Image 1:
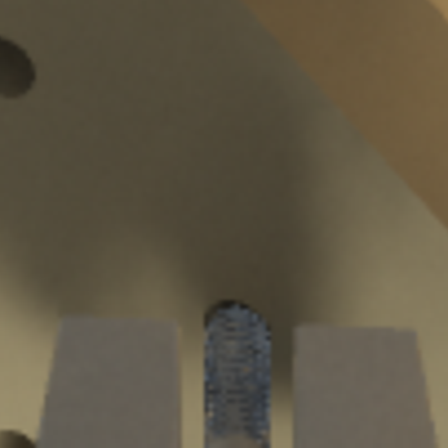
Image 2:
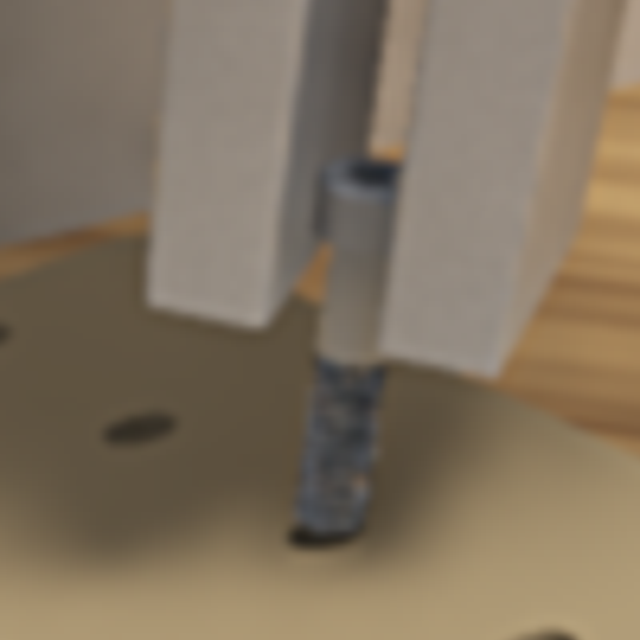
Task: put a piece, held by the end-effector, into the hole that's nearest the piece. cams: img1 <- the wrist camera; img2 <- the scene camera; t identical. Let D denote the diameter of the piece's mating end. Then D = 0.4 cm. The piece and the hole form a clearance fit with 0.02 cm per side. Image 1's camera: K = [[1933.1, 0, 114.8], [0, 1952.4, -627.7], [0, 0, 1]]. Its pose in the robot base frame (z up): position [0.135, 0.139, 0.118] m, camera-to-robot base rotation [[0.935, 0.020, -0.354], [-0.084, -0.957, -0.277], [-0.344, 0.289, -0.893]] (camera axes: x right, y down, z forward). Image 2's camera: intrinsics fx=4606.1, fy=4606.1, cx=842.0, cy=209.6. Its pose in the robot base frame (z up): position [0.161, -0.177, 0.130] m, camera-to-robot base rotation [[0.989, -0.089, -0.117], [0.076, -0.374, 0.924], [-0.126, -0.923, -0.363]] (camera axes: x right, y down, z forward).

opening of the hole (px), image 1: x=237, y=330
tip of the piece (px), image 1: x=237, y=333
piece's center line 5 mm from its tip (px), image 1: x=237, y=395
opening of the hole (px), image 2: x=325, y=532
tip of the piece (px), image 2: x=329, y=517
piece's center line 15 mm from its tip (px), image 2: x=364, y=268
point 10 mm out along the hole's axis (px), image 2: x=294, y=367
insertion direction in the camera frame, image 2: [0.13, 0.92, 0.36]
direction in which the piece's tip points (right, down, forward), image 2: [-0.16, 0.92, 0.35]
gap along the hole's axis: 1 mm
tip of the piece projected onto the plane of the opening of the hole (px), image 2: x=331, y=528
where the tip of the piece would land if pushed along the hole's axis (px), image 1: x=240, y=325
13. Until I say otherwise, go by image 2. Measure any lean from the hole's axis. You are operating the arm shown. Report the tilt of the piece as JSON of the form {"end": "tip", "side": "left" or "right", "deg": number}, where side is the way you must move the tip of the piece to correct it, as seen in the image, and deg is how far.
{"end": "tip", "side": "right", "deg": 17}
